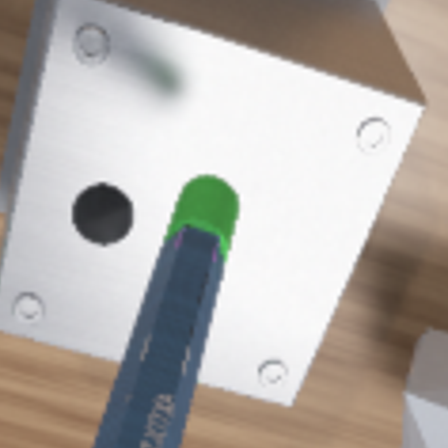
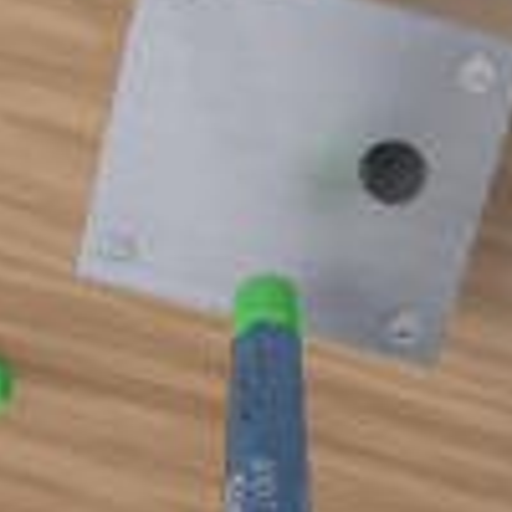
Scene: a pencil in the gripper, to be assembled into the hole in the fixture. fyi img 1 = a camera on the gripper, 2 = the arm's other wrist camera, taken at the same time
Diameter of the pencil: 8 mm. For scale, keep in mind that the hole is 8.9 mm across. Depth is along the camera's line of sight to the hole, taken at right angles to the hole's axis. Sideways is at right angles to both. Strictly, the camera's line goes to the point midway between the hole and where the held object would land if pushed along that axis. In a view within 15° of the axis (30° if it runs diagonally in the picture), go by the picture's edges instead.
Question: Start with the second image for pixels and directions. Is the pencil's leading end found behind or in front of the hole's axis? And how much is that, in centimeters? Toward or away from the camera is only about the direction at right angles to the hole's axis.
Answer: 1.38 cm behind

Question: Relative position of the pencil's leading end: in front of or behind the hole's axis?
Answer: behind

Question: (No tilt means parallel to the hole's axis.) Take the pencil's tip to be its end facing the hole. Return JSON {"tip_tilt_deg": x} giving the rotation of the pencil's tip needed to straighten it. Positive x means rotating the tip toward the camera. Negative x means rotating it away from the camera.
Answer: {"tip_tilt_deg": 6}

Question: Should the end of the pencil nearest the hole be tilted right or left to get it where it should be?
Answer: right

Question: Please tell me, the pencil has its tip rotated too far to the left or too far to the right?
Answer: Too far to the left.
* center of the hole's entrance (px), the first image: (103, 215)
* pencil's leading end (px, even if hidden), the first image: (209, 202)
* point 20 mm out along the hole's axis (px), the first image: (101, 283)
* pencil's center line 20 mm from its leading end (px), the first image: (184, 285)
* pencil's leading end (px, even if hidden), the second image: (266, 301)
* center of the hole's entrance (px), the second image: (393, 172)
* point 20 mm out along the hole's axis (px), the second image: (374, 233)
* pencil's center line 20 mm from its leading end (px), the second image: (266, 373)
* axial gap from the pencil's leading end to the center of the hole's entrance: 1.83 cm
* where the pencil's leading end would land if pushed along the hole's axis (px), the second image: (292, 241)
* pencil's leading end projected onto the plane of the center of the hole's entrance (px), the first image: (202, 144)

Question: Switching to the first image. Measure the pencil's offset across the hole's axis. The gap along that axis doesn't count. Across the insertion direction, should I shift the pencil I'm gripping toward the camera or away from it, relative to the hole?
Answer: I should shift it away from the camera.
